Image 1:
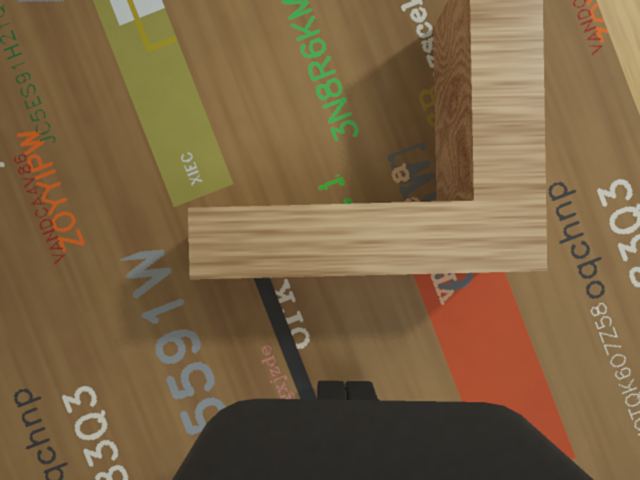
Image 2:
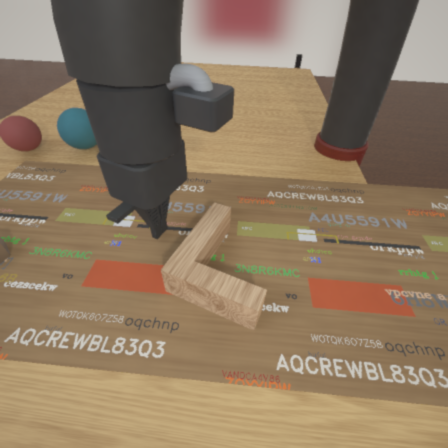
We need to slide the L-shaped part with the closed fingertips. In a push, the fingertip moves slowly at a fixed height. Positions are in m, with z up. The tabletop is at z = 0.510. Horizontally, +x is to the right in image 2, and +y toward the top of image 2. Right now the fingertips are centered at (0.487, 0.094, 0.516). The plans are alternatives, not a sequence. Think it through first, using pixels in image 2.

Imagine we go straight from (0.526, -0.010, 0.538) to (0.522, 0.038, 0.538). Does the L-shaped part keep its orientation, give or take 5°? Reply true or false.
Center of mass: (208, 263)
Path: (181, 304) to (183, 259)
Looking along the push, its line passes 0.025 m left of the center of mass.
Pushing on the left turns it clockwise.
Answer: false

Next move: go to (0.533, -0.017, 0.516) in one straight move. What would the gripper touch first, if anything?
Path of the gripper's tip: (160, 232) to (190, 325)
Height above the table: 0.006 m to 0.006 m
After 0.057 m, a finger hits the L-shaped part at (182, 242).
Answer: The L-shaped part

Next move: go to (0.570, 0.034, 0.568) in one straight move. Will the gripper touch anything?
Path of the gripper's tip: (160, 232) to (233, 241)
Height above the table: 0.006 m to 0.058 m
After 0.049 m, a finger hits the L-shaped part at (194, 226).
Answer: Yes

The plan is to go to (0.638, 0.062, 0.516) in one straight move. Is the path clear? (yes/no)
Path of the gripper's tip: (160, 232) to (292, 256)
Height above the table: 0.006 m to 0.006 m
After 0.043 m, a finger hits the L-shaped part at (205, 214).
Answer: no

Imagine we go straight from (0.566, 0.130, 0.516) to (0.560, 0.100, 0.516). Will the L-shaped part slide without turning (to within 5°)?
Center of mass: (208, 263)
Path: (227, 213) to (221, 230)
The line of the push goes through the center of mass.
That leaves almost no lever to turn it.
Answer: Yes.

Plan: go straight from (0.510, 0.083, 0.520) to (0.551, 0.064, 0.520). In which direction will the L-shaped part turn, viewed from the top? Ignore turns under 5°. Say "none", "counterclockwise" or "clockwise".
Center of mass: (208, 263)
Path: (177, 238) to (213, 251)
Looking along the push, its line passes 0.022 m left of the center of mass.
Pushing on the left turns it clockwise.
Answer: clockwise

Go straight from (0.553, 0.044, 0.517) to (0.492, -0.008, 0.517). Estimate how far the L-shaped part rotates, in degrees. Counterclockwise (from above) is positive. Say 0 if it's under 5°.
Center of mass: (208, 263)
Path: (215, 267) to (144, 313)
Looking along the push, its line passes 0.002 m left of the center of mass.
The fingertip meets that side 65° from head-on, so it slides along it, and the force ends up left of the center of mass.
That turns it clockwise.
Answer: -7
